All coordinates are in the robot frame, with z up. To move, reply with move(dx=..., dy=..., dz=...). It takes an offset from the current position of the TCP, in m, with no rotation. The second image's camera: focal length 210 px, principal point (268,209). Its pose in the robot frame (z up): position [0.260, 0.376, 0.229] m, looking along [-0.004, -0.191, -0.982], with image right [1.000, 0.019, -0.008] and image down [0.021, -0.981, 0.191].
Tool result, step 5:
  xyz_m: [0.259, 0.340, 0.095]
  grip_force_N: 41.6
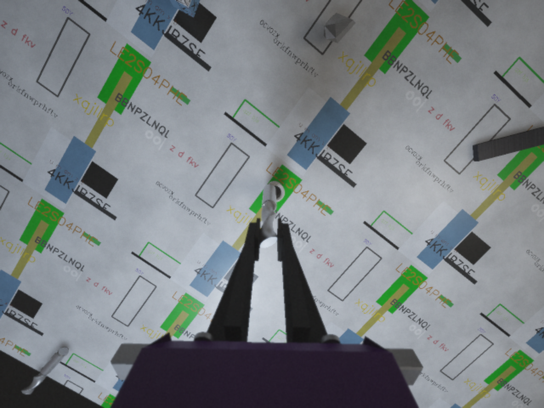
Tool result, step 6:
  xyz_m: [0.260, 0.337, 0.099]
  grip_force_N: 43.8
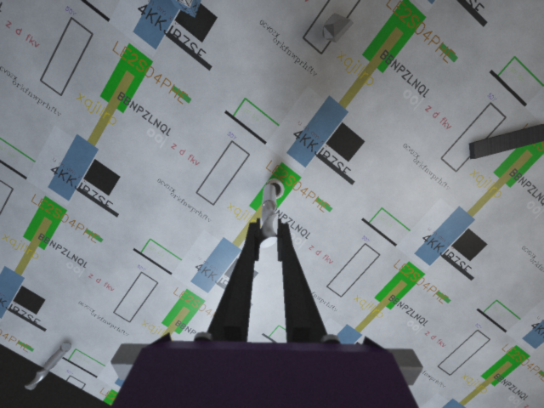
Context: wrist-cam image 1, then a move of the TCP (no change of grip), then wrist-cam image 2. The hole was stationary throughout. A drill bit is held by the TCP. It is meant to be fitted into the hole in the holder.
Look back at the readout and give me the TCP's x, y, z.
[0.260, 0.337, 0.099]
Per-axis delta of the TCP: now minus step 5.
[0.001, -0.003, 0.004]
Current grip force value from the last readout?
43.8 N
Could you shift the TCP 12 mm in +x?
move(dx=0.012, dy=0.000, dz=0.000)
